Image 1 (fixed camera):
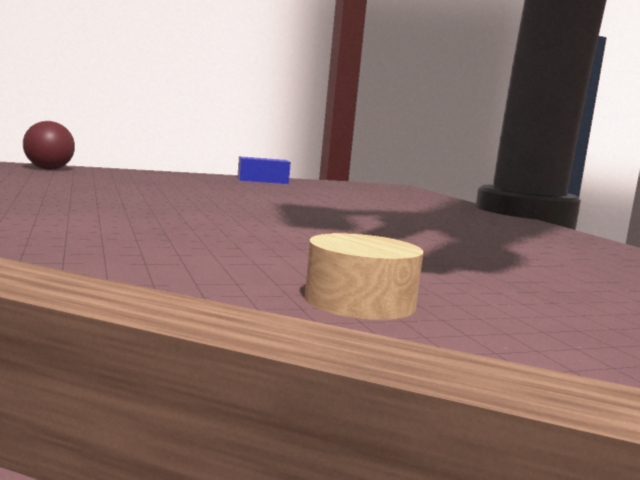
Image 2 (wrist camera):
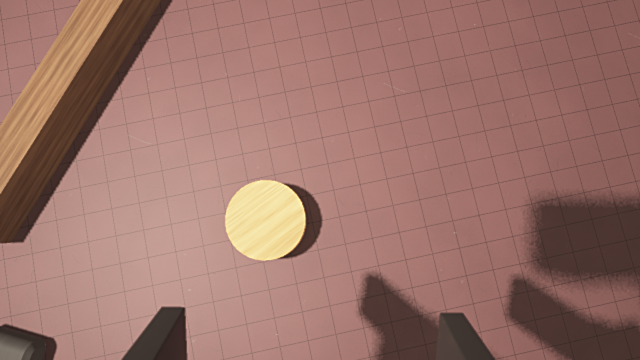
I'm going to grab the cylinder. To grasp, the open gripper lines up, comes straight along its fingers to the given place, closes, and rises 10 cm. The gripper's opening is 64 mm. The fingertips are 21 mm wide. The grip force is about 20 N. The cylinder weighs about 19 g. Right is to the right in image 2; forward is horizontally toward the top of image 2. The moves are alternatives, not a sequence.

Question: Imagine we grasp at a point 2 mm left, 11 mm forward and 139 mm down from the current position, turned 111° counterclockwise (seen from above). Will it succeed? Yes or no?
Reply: No

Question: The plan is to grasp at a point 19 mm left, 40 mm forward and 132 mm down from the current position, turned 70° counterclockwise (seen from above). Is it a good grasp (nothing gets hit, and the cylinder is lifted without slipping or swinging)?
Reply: Yes.

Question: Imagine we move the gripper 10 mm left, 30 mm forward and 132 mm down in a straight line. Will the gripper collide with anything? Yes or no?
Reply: Yes

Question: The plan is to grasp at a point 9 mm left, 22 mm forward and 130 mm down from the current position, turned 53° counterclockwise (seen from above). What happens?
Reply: It slips out as the fingers close.

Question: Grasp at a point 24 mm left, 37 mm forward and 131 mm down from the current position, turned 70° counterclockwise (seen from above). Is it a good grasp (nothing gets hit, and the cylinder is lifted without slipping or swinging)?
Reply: Yes

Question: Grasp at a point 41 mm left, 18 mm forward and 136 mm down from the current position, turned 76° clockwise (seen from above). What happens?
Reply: A finger hits the cylinder on the way in.

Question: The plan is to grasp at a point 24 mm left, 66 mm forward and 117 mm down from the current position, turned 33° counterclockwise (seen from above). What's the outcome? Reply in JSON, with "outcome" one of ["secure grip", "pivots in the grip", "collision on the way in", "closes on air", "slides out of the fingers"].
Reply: {"outcome": "closes on air"}
